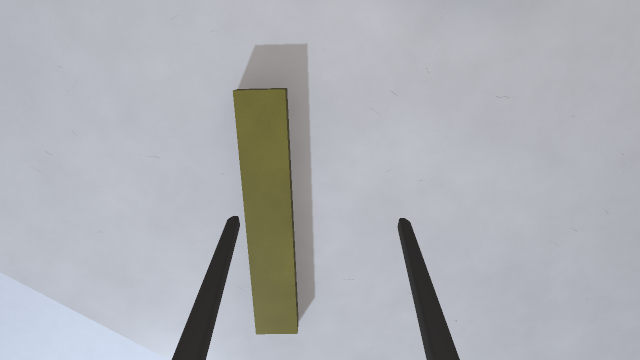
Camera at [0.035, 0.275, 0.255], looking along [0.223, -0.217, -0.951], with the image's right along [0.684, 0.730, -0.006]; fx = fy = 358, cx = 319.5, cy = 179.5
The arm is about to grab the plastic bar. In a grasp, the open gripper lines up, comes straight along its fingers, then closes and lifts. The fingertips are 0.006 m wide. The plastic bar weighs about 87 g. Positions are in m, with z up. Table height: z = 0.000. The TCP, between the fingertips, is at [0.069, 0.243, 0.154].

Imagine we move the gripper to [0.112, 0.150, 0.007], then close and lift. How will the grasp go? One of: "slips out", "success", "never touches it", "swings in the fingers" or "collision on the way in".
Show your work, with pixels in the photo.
Open fingertips: [241, 253] and [303, 254]
Their height above the table: 0.007 m
Way in: clear.
The fingers overlap it by 0.009 m from their tips.
Width at the pads: 0.034 m
Once gripped, the pads press on it head-on.
Weight: about 87 g
Center of mass: [270, 221]
The pads can hold that.
Answer: success

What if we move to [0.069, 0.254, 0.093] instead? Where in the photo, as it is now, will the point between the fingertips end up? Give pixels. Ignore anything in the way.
[338, 150]

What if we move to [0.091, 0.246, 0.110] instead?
[360, 210]

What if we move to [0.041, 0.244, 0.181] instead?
[232, 186]

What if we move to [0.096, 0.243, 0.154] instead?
[376, 278]
